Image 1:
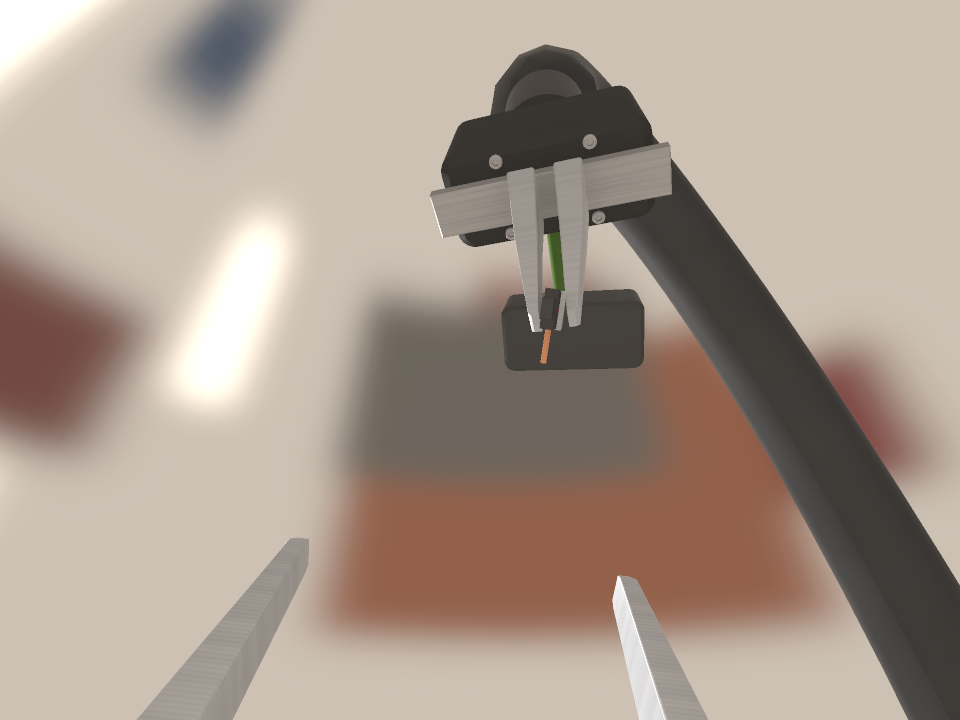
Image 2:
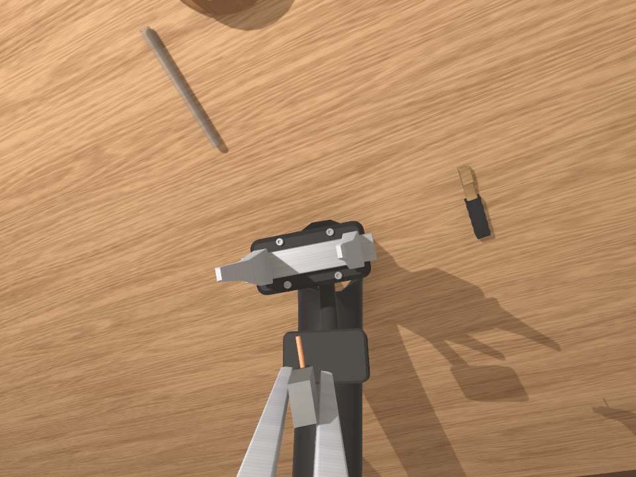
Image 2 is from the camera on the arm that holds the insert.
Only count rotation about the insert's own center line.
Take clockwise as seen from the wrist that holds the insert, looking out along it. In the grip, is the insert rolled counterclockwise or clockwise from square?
counterclockwise
